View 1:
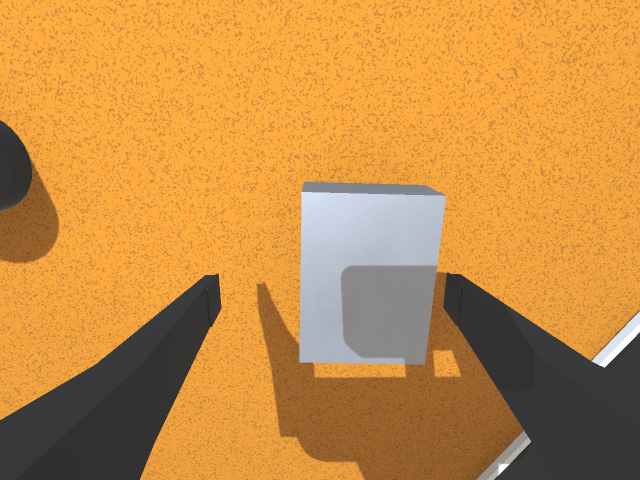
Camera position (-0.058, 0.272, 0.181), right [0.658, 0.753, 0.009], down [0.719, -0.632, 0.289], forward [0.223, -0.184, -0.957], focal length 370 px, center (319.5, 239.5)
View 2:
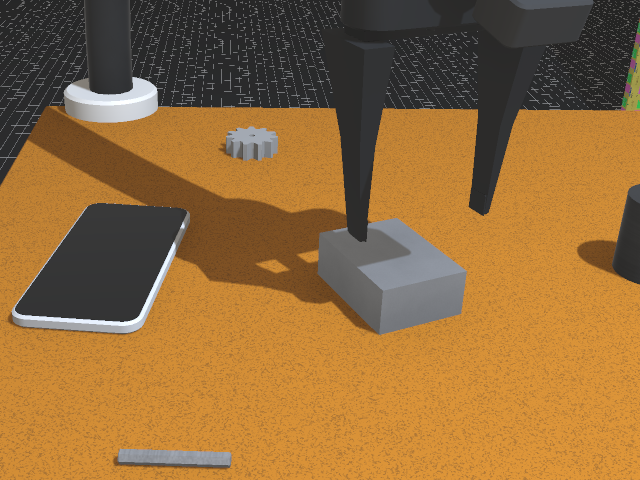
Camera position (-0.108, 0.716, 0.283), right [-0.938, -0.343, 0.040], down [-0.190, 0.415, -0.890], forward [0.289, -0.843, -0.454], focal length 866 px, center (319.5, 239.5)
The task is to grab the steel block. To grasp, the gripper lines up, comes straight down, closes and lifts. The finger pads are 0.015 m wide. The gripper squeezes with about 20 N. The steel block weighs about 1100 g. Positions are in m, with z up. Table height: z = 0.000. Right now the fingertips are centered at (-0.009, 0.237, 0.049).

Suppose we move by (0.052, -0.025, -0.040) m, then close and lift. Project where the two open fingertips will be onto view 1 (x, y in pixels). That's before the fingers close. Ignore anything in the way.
(276, 354) and (438, 353)

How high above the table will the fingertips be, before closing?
0.009 m

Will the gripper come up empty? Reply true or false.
true
